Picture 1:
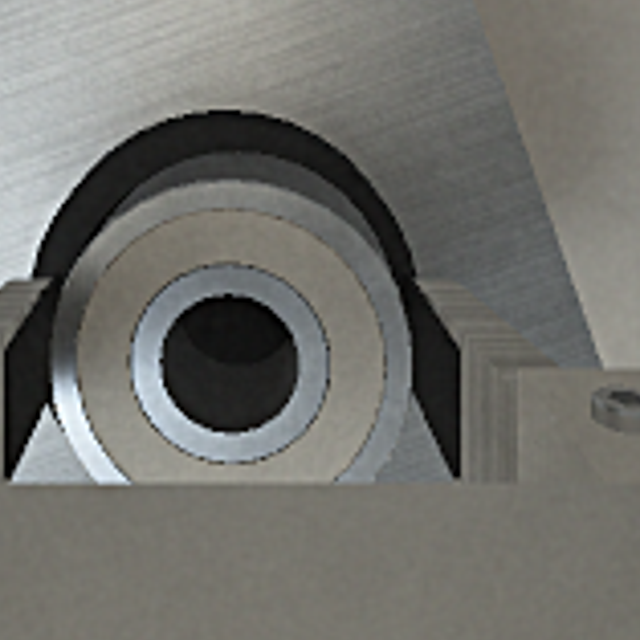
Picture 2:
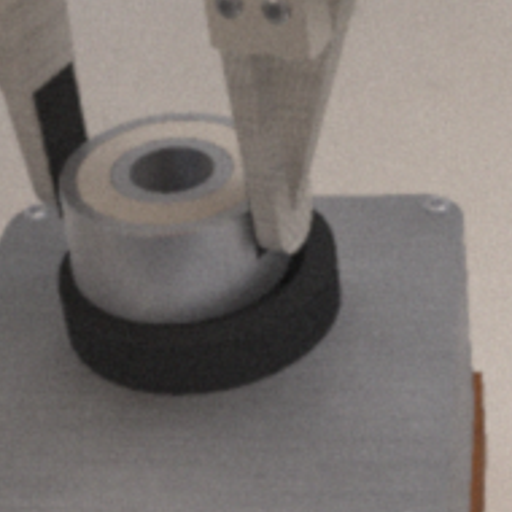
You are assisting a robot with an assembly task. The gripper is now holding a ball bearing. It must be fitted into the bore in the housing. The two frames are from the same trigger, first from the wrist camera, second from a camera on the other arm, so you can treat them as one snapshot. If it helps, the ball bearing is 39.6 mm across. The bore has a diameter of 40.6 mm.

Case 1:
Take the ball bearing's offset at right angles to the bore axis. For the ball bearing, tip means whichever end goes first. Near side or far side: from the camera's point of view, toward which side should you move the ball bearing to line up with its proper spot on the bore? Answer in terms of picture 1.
Far side
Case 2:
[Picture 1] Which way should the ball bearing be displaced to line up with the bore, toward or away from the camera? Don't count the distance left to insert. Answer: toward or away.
away
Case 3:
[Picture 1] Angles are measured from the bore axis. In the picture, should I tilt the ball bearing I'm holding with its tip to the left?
Yes
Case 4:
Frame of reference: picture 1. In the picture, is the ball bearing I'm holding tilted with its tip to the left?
No
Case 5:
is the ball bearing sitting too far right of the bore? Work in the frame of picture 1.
yes
